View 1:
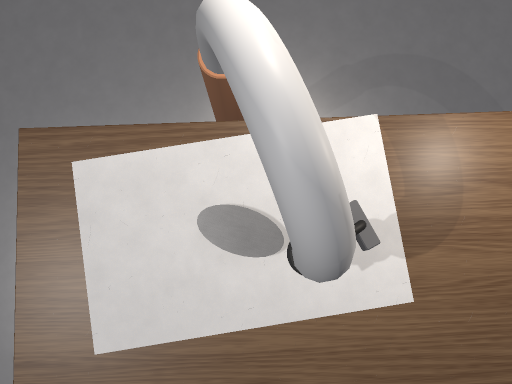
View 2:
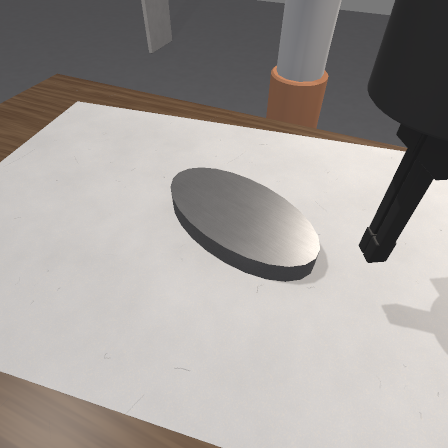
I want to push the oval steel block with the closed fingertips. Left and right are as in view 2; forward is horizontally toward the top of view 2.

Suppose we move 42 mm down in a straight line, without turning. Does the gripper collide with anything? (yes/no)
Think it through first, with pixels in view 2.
Path of the gripper's tip: (371, 253) to (353, 287)
Height above the table: 63 mm to 21 mm
Nothing is in the way.
Answer: no
